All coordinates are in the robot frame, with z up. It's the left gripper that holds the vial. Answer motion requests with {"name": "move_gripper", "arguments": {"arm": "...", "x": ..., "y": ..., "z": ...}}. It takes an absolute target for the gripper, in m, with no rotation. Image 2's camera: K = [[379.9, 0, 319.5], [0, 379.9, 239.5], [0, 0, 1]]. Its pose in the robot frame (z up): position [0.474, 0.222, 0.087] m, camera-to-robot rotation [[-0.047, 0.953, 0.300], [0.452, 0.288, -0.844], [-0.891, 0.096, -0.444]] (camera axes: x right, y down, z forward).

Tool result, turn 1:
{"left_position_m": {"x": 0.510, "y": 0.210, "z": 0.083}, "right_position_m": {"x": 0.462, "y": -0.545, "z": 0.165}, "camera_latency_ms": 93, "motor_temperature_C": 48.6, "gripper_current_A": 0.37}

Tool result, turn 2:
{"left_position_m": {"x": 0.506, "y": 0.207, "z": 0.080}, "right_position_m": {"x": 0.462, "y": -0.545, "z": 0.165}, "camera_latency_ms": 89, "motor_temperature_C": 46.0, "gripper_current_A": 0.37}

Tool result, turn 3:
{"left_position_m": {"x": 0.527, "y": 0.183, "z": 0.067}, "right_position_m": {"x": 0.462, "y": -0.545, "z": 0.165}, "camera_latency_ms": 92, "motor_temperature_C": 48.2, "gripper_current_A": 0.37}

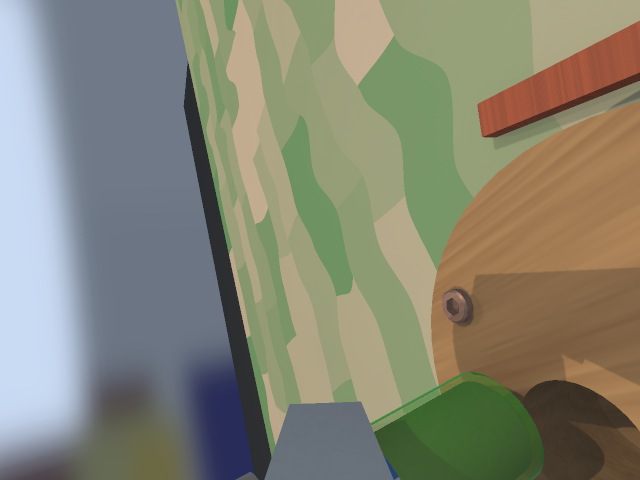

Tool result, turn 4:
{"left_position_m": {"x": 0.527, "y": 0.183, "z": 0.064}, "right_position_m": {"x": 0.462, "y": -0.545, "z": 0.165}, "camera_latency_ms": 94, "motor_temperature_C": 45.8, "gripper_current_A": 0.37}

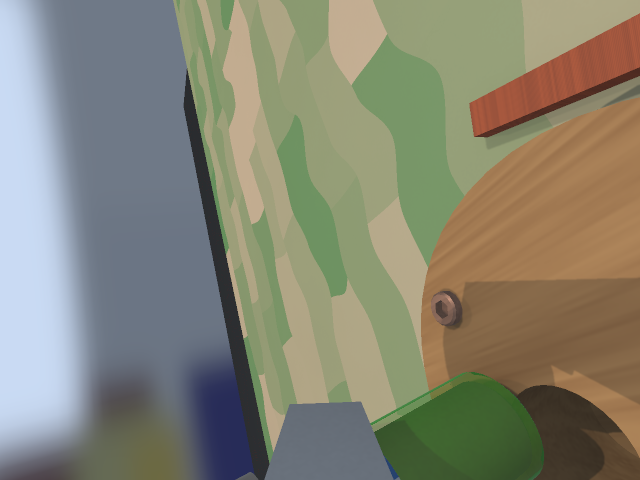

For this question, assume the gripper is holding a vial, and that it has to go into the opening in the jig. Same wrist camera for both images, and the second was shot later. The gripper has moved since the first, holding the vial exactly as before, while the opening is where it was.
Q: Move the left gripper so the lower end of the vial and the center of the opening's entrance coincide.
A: {"name": "move_gripper", "arguments": {"arm": "left", "x": 0.524, "y": 0.195, "z": 0.063}}

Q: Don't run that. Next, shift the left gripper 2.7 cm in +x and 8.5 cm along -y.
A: {"name": "move_gripper", "arguments": {"arm": "left", "x": 0.554, "y": 0.098, "z": 0.064}}

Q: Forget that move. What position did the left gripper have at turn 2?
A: {"x": 0.506, "y": 0.207, "z": 0.080}

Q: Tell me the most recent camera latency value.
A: 94 ms
